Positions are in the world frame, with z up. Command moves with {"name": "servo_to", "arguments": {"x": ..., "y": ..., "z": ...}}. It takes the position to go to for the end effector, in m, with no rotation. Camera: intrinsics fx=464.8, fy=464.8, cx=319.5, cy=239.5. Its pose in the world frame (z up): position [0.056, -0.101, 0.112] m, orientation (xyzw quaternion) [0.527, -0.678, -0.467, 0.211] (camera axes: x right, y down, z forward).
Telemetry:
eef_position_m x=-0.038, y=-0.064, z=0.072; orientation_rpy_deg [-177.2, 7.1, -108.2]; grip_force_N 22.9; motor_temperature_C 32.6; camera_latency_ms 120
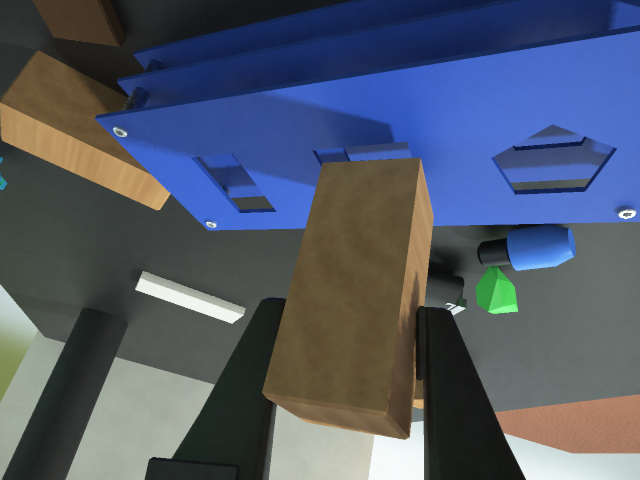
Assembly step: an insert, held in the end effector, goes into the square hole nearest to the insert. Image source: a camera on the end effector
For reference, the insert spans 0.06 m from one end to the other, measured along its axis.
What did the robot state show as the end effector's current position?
x=-0.038, y=-0.064, z=0.072
